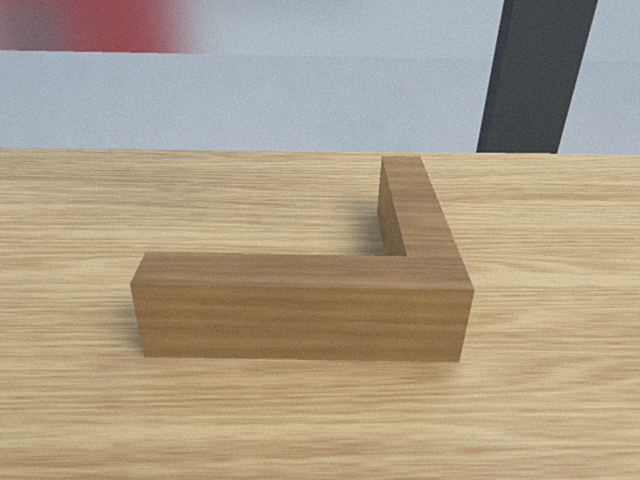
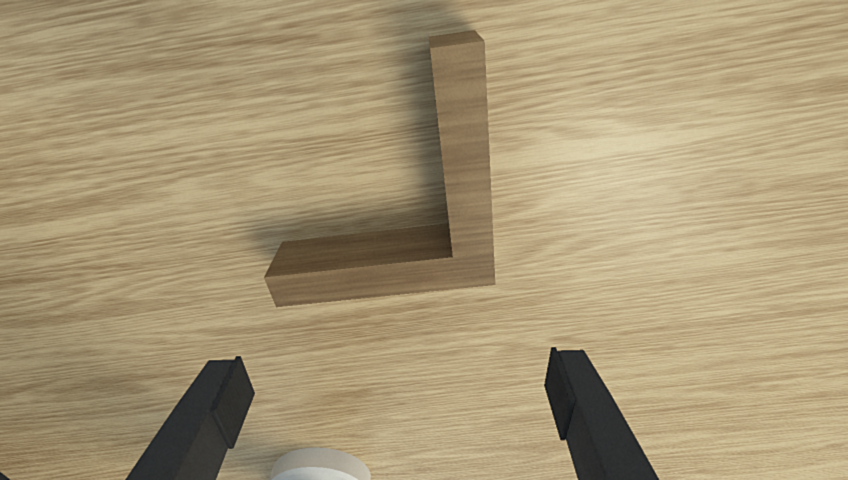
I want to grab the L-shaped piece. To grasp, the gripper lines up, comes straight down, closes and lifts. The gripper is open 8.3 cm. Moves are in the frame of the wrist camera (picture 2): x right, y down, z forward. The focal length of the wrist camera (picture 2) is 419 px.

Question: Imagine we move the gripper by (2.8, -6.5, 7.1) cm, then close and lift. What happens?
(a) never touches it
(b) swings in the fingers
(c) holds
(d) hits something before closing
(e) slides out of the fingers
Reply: a

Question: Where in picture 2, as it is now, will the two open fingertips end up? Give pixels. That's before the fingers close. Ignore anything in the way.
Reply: (378, 179) and (564, 173)

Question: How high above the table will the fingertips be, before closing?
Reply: 3.7 cm
